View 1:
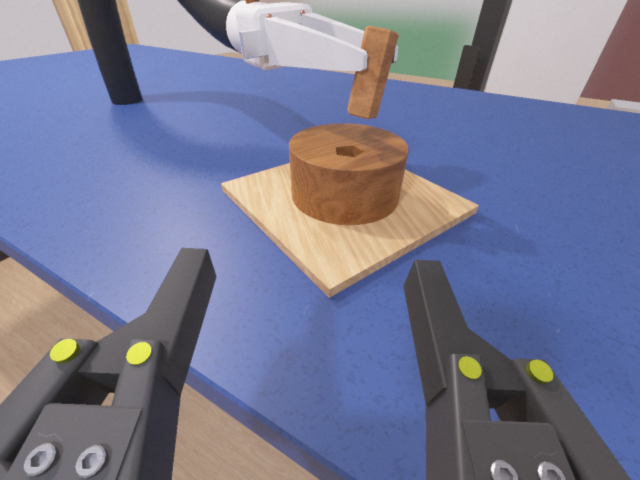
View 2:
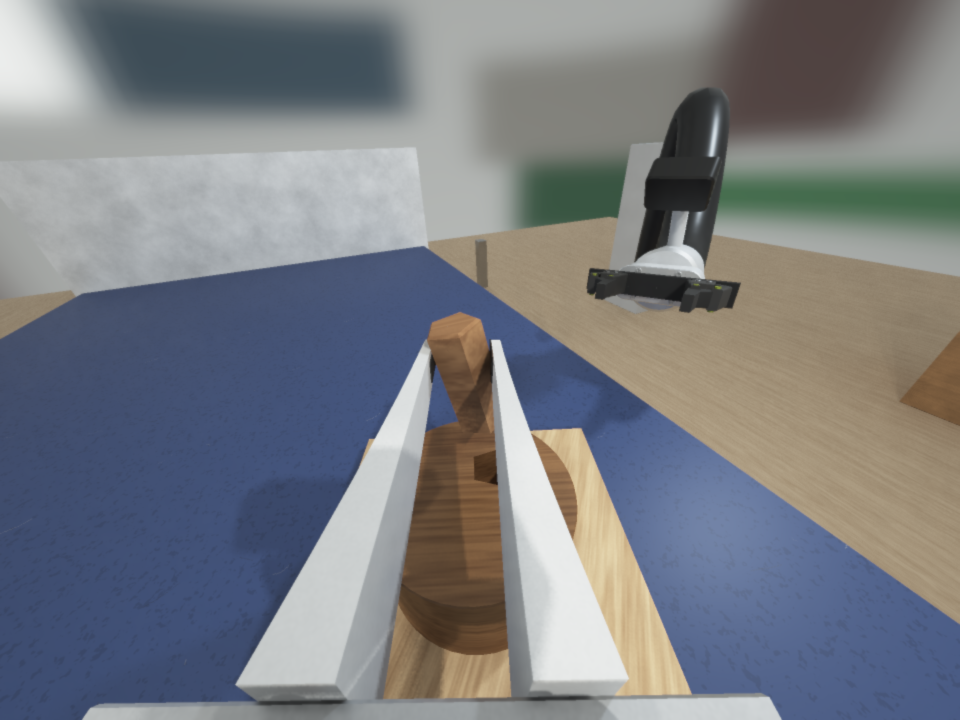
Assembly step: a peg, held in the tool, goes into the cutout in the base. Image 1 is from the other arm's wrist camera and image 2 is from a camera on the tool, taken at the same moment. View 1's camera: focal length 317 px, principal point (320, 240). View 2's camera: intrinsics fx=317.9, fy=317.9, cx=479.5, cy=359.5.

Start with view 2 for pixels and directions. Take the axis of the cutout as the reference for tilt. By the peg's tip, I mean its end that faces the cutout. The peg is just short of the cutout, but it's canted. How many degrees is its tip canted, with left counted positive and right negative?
-11.8°
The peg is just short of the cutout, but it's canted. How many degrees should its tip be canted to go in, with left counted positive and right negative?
+11.8°
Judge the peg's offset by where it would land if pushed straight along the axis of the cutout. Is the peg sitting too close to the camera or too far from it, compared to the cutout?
Too far
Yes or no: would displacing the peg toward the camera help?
Yes
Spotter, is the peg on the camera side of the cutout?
No
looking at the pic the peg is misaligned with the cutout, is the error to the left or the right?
to the left
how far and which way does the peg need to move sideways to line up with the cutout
4.3 mm right
